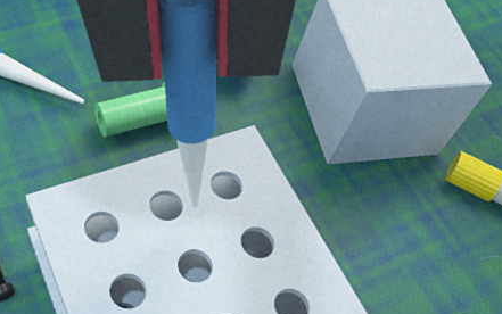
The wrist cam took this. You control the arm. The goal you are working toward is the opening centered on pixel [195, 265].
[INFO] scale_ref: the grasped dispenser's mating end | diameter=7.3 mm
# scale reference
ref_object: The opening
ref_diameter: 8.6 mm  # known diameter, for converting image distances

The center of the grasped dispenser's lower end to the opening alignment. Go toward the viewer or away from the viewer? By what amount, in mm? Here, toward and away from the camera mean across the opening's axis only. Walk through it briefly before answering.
Bottom at [195, 204], opening at [195, 265]
Gap along the axis ≈ 10.3 mm
Pushed straight in, it lands at [188, 225]
Its miss has a component of 36.1 px away from the viewer
Scale that way ≈ 3.72 px/mm
Offset = 36.1 / 3.72 = 9.7 mm
Final answer: 9.7 mm toward
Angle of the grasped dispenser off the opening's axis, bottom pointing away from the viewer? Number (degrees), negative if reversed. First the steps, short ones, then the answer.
Bottom at [195, 204]
50 mm back along its center line: [189, 71]
If it were straight, that would be at [236, 71]
The difference has a component of 11.3 px toward the viewer
At about 4.12 px/mm, that's 11.3 / 4.12 = 2.7 mm
Its rear end leans asin(2.7 / 50) = 3° that way, so its bottom points away from the viewer
Final answer: 3
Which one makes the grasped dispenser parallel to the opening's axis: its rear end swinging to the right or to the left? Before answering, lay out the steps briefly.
Bottom at [195, 204]
50 mm back along its center line: [189, 71]
If it were straight, that would be at [236, 71]
The difference has a component of 44.3 px to the left
At about 5.45 px/mm, that's 44.3 / 5.45 = 8.1 mm
Its rear end leans asin(8.1 / 50) = 9° that way, so its bottom points to the right
Final answer: Right
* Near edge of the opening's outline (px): [190, 281]
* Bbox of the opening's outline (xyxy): [177, 249, 212, 282]
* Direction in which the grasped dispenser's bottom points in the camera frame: [0.04, 0.63, 0.78]
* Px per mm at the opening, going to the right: 4.2
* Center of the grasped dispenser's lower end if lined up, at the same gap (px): [202, 246]
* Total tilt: 10 degrees
